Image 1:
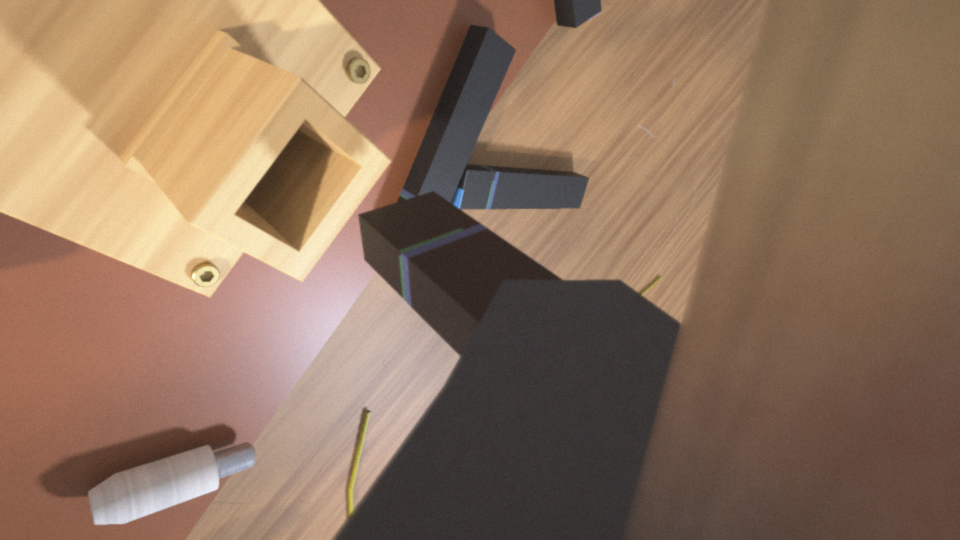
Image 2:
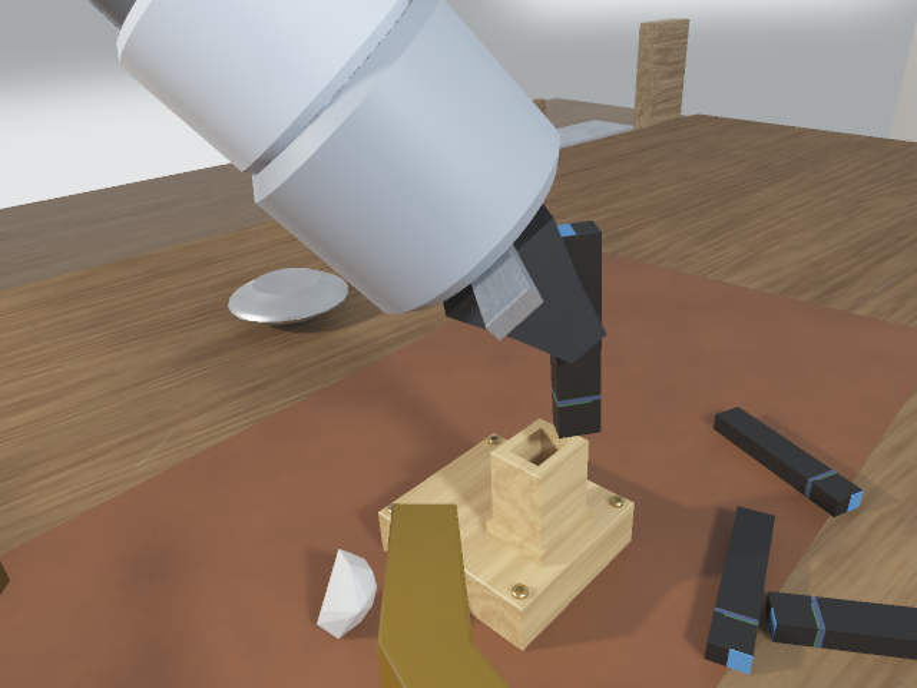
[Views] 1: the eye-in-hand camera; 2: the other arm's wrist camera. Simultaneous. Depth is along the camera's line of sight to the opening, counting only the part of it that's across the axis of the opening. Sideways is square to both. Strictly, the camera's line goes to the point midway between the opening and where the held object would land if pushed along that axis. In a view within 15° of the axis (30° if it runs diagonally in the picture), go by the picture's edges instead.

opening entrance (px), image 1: [302, 189]
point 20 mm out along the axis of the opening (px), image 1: [355, 227]
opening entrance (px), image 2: [539, 446]

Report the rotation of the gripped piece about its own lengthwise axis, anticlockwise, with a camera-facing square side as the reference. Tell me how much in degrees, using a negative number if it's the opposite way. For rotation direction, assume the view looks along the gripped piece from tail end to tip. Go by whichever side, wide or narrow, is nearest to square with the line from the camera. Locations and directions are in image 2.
14.3

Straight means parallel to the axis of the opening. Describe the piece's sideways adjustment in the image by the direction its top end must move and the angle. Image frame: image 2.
Right, 2.5°

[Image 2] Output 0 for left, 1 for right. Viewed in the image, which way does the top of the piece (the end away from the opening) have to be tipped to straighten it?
1
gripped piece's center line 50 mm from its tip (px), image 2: [574, 312]
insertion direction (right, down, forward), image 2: [0.05, 0.88, 0.47]
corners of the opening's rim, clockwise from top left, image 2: [508, 451], [541, 427], [570, 441], [538, 466]
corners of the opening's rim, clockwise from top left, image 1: [305, 119], [362, 166], [299, 251], [233, 214]
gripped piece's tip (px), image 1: [398, 224]
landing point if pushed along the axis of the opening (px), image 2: [575, 453]

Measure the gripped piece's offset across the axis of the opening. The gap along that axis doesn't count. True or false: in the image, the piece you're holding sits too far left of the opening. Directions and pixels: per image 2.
False

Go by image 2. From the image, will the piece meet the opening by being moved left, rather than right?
Yes
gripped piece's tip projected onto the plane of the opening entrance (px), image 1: [367, 204]
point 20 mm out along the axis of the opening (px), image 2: [539, 403]
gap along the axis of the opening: 12.0 mm
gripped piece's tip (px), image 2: [576, 427]

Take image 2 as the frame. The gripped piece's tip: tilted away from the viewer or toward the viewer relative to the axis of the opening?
away

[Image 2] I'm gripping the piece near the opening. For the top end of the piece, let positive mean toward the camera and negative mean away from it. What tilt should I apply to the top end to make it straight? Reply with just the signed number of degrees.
-3.5

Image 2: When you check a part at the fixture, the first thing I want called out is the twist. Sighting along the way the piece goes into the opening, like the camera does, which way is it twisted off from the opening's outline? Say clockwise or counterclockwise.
clockwise

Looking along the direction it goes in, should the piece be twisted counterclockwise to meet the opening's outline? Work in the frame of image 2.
Yes.
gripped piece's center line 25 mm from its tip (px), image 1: [476, 289]

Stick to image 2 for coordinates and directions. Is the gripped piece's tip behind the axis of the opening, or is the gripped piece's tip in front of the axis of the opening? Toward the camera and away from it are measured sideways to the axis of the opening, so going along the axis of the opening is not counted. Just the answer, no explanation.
in front

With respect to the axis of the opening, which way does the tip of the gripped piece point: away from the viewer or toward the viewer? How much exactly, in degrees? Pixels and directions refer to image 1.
away, 0.1 degrees

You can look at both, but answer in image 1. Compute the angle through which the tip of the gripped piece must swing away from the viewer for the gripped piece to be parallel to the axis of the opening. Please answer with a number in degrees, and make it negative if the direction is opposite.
-0.1
